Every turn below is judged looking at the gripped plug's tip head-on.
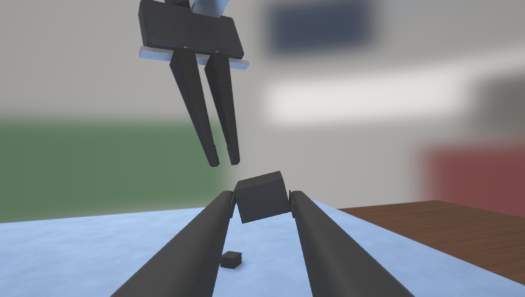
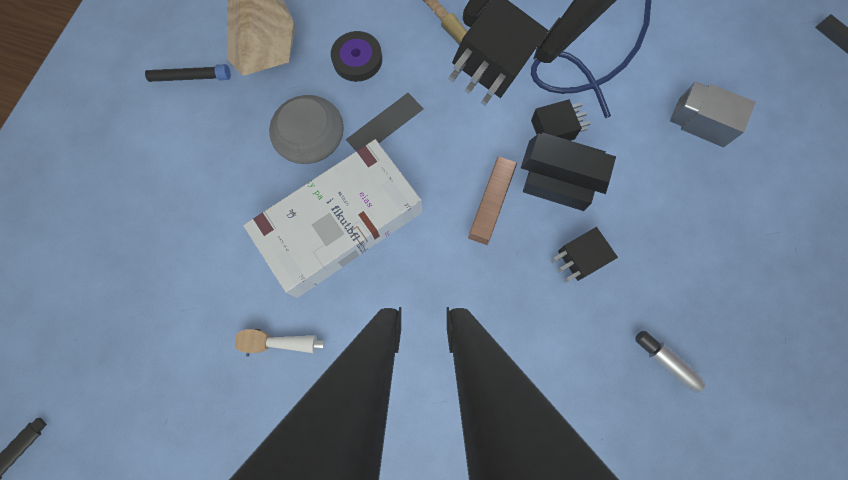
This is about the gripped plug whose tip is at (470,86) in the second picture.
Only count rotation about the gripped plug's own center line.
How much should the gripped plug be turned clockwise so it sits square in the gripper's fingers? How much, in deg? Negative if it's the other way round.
-14

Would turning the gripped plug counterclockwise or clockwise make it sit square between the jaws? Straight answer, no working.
counterclockwise
